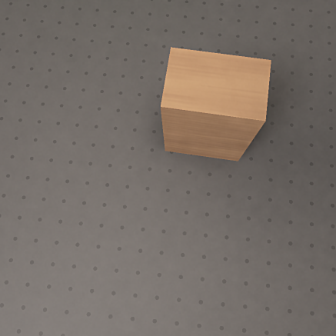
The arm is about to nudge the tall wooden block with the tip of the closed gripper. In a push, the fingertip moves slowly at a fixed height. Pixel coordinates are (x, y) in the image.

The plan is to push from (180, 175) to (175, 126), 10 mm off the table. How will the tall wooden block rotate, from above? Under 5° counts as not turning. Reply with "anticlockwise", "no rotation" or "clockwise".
clockwise

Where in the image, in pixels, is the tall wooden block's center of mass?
(209, 112)

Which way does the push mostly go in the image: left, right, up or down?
up
